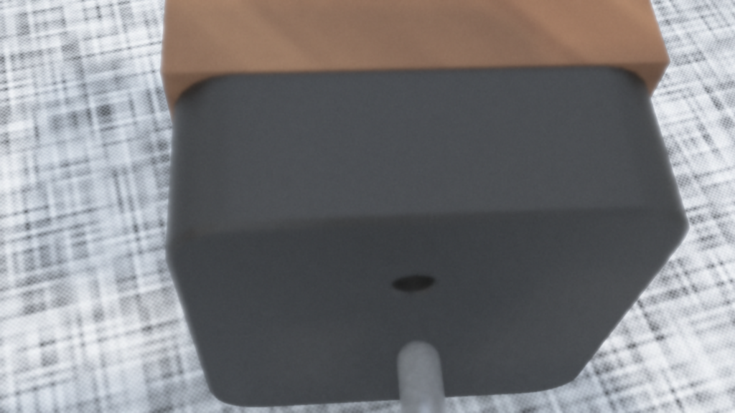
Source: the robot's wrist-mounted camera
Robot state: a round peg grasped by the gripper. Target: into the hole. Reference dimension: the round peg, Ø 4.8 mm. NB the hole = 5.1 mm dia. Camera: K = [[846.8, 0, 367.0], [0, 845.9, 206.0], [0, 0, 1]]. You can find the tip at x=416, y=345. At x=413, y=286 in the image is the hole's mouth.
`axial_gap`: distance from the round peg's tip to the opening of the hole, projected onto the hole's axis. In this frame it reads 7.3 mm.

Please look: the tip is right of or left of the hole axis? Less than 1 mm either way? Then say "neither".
neither

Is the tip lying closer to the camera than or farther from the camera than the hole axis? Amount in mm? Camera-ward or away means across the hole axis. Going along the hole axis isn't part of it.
0.5 mm farther

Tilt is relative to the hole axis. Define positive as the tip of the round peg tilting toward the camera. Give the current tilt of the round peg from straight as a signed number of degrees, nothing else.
-16
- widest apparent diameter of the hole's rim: 43 px
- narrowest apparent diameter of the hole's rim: 18 px
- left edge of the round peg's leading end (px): x=407, y=346
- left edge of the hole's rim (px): x=392, y=288
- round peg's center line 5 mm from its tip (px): x=420, y=382
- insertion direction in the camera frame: [-0.07, -0.86, 0.51]
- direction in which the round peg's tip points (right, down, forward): [-0.05, -0.69, 0.72]
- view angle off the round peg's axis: 53°
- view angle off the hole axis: 65°
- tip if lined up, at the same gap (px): x=419, y=343
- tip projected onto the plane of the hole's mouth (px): x=410, y=288
